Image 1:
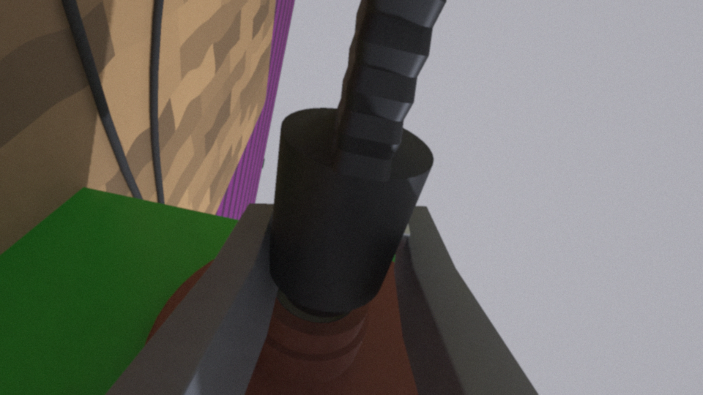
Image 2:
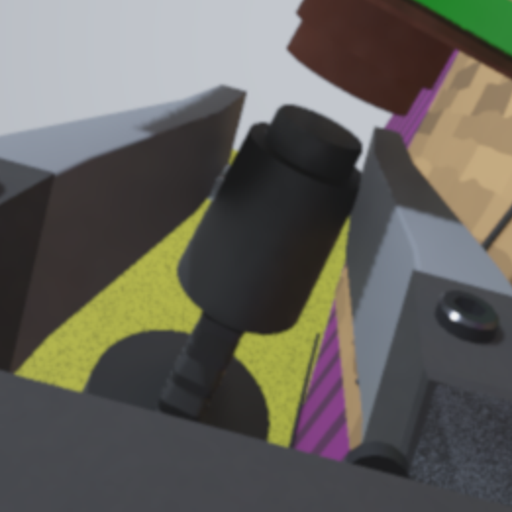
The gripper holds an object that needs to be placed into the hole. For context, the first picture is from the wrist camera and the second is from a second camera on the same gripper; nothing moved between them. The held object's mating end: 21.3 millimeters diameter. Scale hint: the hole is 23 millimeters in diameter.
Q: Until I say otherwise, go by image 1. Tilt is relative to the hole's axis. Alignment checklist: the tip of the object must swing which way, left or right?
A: left
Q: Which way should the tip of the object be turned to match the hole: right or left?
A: Left
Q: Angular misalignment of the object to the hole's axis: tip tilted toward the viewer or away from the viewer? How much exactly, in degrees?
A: away, 1°
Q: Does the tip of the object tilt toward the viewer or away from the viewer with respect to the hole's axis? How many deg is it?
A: away, 1°
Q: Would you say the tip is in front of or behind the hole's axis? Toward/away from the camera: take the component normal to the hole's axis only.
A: in front
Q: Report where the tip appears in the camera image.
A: (322, 284)
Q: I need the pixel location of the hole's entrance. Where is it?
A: (316, 287)
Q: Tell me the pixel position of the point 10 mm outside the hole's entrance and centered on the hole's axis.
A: (324, 262)
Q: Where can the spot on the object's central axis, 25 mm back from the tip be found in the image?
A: (341, 206)
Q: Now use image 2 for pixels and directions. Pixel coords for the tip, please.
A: (322, 125)
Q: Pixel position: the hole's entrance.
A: (347, 79)
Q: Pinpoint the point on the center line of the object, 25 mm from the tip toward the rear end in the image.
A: (273, 223)
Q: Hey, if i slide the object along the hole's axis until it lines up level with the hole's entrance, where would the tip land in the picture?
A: (345, 85)
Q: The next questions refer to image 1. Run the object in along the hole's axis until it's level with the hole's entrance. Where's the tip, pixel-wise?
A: (313, 310)
